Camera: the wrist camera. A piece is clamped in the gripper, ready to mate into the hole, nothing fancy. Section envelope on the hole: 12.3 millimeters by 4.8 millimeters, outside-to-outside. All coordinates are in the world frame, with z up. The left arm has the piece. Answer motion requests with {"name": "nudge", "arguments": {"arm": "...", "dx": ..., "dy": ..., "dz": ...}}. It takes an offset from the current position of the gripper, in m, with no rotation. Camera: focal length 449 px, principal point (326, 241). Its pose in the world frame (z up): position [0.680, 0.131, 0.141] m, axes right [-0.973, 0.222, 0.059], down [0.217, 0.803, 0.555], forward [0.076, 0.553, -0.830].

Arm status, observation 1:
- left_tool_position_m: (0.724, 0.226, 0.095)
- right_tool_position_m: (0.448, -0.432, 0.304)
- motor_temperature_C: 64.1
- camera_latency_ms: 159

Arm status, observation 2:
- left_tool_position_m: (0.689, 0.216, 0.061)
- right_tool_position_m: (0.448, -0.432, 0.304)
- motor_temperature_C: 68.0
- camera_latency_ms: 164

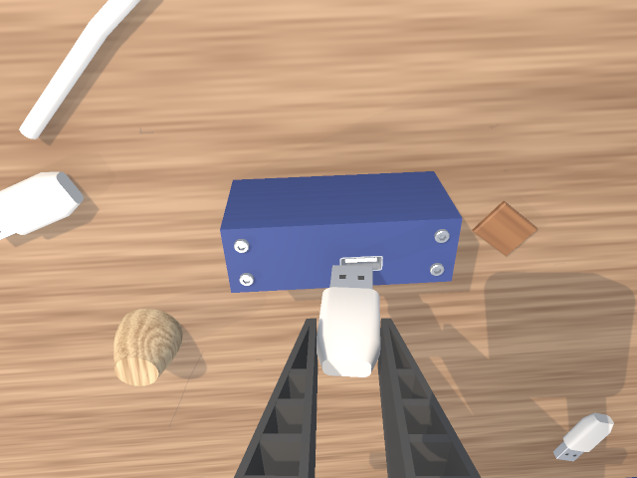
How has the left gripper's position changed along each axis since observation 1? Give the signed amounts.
(-0.035, -0.010, -0.034)
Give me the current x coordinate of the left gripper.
0.689
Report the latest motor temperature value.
68.0 C
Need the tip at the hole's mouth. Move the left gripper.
{"name": "nudge", "arguments": {"arm": "left", "dx": -0.003, "dy": 0.000, "dz": -0.003}}
